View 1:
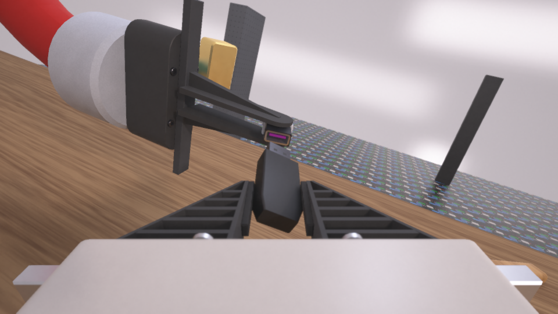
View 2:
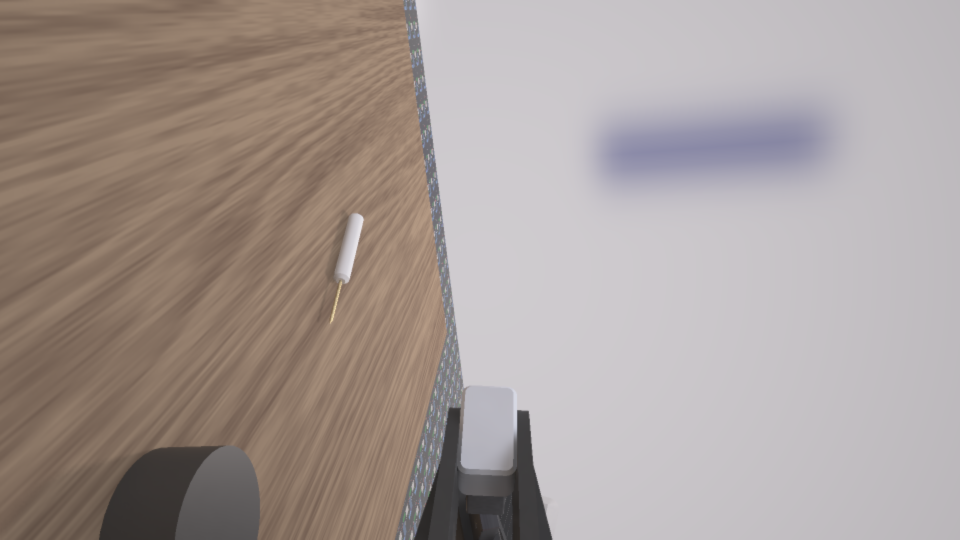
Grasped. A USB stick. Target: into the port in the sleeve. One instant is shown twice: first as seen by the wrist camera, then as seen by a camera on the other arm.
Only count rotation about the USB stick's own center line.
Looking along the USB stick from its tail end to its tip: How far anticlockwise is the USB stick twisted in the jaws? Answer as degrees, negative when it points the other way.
-28.3
